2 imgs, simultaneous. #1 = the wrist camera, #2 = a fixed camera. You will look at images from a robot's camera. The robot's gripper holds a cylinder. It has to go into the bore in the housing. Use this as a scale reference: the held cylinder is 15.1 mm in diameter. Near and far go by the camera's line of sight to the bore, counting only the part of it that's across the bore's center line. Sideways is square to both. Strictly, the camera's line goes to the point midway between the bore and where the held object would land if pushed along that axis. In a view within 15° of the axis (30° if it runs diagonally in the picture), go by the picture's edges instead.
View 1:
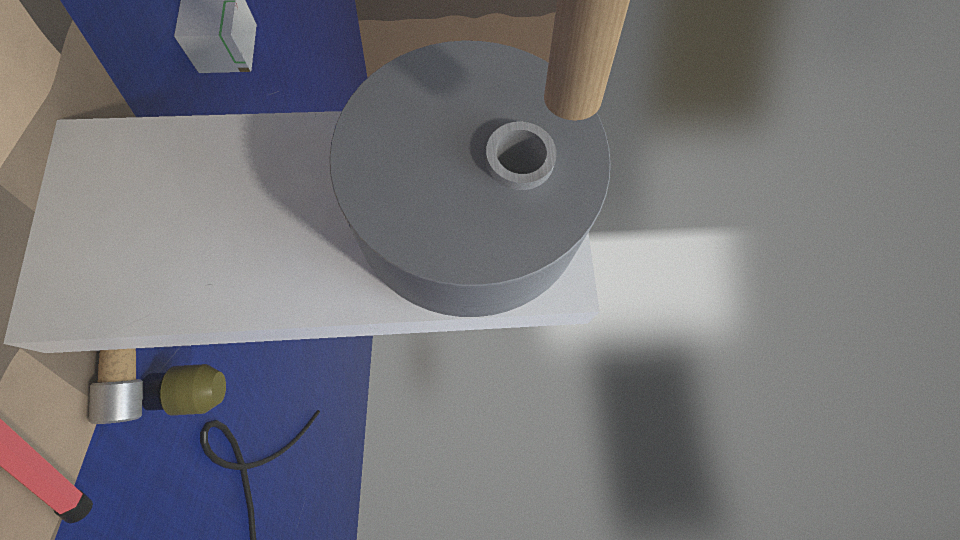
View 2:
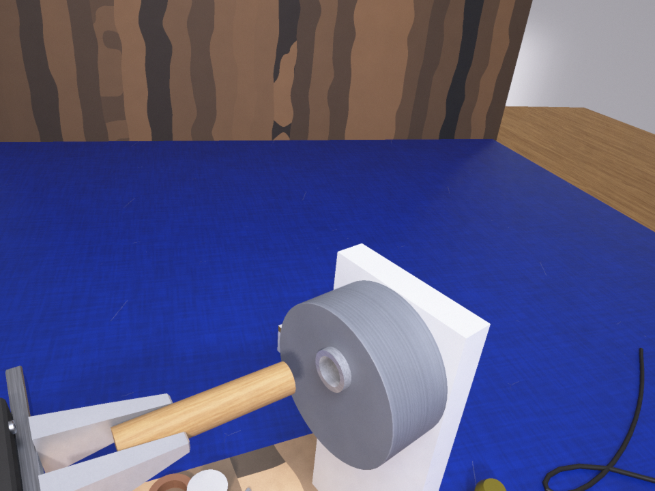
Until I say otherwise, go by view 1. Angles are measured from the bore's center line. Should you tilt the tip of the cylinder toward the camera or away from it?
away

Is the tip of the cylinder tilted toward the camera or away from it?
toward

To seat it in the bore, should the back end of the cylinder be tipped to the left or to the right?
right

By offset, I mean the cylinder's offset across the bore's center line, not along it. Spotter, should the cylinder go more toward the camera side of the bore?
Yes

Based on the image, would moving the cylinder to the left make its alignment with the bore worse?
No

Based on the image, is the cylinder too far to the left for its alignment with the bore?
No
